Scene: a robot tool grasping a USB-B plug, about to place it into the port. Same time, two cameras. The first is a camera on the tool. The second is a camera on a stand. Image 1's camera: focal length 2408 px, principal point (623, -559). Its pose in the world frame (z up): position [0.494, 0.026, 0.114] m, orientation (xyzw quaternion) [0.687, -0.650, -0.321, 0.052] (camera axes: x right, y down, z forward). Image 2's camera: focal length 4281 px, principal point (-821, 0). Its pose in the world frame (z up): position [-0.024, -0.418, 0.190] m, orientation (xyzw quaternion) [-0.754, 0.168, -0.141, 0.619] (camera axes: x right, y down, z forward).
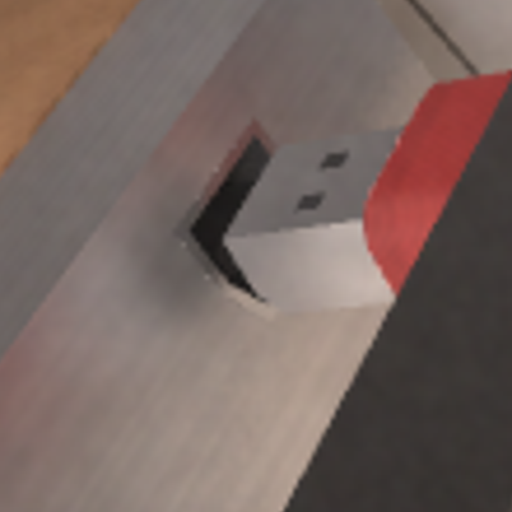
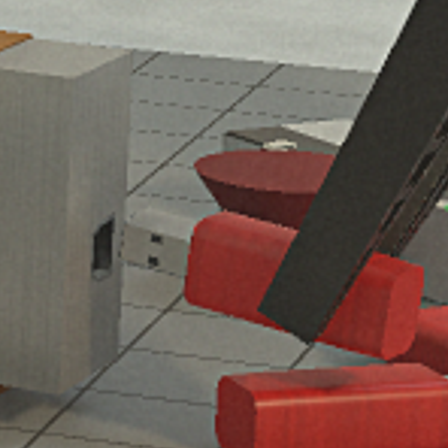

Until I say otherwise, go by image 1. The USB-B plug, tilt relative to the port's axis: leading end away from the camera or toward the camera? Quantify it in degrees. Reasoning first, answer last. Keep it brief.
If it were straight, the USB-B plug would be seen about 43° from end-on
It's seen about 52° from end-on
Its rear end leans 52 - 43 = 9° away from the camera, so its leading end points toward the camera
So: 9 degrees toward
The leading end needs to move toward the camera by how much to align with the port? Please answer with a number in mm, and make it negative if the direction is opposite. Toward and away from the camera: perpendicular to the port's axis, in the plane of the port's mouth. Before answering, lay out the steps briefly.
Image 1: leading end at (275, 236), port at (255, 226)
Image 2: leading end at (132, 236), port at (102, 249)
Let g be the gap along the axis, d the offset away from image 1's camera, and s the offset downward in image 1
s ≈ 0.9 mm
In image 1 it looks 1.1 mm out along the axis: 0.68 g + 0.73 d = 1.1
In image 2 it looks 4.2 mm out along the axis: 0.94 g - 0.13 d - 0.32 s = 4.2
Solving: g = 4.4 mm, d = -2.6 mm
So: -2.6
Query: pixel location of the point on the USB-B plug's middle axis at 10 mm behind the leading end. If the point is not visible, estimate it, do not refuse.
(407, 218)
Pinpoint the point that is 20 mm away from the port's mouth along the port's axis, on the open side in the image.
(485, 180)
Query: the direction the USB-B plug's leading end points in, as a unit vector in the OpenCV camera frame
[-0.86, 0.26, 0.45]
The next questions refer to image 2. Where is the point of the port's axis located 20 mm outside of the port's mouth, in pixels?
(229, 268)
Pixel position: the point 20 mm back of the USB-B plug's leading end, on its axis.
(252, 270)
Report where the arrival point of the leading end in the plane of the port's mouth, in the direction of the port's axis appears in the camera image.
(105, 232)
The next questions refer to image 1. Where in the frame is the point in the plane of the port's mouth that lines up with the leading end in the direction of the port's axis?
(227, 246)
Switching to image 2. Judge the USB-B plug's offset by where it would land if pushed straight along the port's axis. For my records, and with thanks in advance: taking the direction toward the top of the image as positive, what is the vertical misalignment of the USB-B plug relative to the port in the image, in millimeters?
+2.7 mm
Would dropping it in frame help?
Yes
